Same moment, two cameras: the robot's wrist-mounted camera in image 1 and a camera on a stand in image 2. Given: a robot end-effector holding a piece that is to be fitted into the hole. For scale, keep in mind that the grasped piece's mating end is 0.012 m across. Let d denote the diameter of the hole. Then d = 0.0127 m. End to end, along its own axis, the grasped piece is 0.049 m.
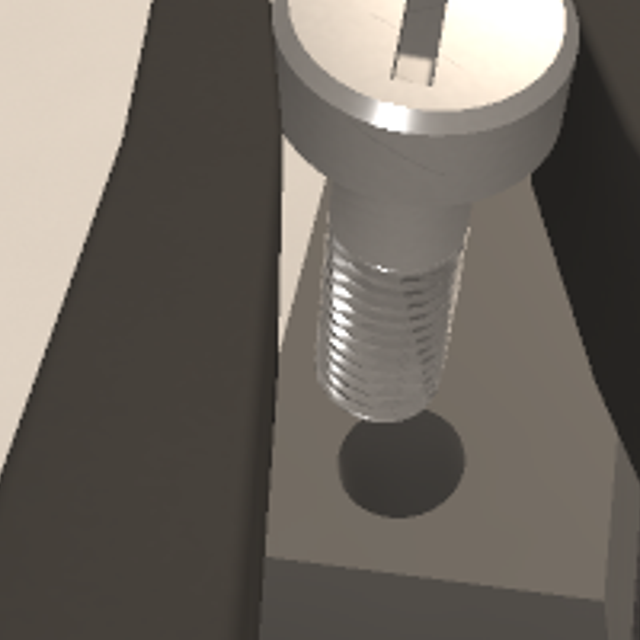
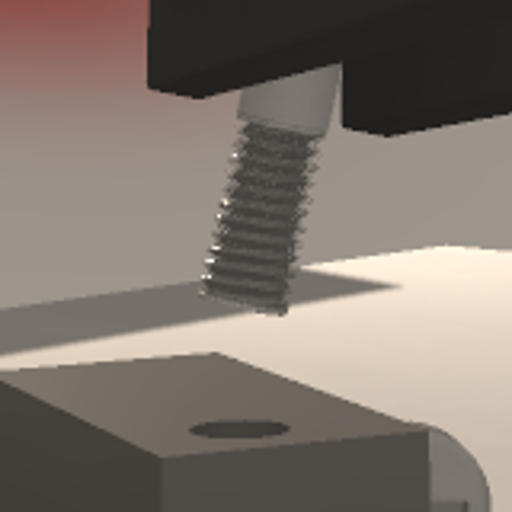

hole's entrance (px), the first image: (400, 460)
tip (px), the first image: (378, 368)
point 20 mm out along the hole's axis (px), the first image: (370, 330)
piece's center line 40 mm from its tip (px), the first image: (415, 82)
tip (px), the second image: (242, 306)
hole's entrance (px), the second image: (239, 429)
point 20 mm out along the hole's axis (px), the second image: (237, 270)
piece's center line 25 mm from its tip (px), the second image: (285, 109)
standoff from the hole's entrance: 15.6 mm
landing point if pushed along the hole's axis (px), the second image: (243, 430)
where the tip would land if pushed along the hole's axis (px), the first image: (401, 467)
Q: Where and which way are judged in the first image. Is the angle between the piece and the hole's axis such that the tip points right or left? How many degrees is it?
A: left, 11 degrees
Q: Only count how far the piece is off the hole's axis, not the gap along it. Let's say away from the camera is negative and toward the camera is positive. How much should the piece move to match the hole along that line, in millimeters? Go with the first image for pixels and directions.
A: -0.8 mm
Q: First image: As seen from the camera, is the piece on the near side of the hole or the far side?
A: near
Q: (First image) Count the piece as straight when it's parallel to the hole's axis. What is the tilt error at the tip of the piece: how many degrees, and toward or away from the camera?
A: 7° away from the camera
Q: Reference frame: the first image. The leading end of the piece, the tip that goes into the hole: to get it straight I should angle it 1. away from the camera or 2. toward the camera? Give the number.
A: 2
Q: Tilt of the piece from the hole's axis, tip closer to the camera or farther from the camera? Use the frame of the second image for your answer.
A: closer
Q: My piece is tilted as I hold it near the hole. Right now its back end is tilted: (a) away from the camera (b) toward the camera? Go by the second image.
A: a
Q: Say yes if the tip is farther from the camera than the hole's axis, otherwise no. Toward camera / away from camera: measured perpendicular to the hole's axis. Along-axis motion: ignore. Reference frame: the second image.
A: no
